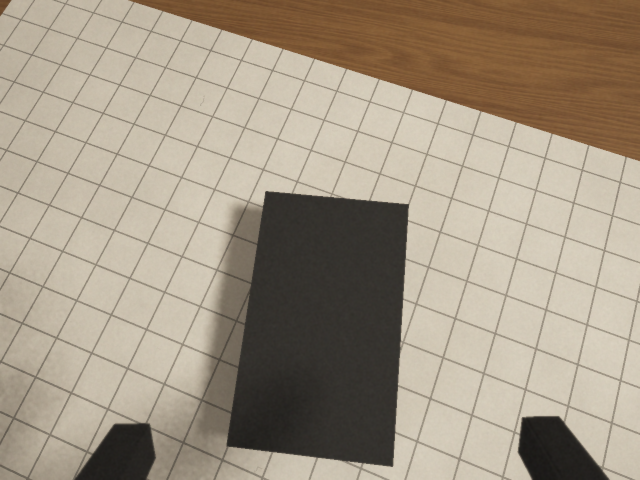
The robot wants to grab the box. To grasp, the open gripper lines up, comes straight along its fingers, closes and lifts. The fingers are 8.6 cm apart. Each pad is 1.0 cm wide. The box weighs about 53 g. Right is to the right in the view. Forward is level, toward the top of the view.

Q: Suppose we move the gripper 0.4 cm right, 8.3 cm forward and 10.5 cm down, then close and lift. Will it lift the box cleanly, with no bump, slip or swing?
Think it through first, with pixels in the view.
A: Open fingertips: (253, 236) and (426, 231)
Their height above the table: 0.8 cm
Way in: clear.
The fingers overlap it by 2.9 cm from their tips.
Width at the pads: 7.0 cm
Once gripped, the pads press on it about 10° from head-on.
Weight: about 53 g
Center of mass: (324, 321)
The pads can hold that.
Answer: Yes.

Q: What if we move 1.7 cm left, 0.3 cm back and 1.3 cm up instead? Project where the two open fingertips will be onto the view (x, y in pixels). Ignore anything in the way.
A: (48, 464) and (463, 458)

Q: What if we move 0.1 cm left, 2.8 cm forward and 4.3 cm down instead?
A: (204, 337) and (459, 332)

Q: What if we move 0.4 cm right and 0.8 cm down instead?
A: (182, 437) and (525, 431)
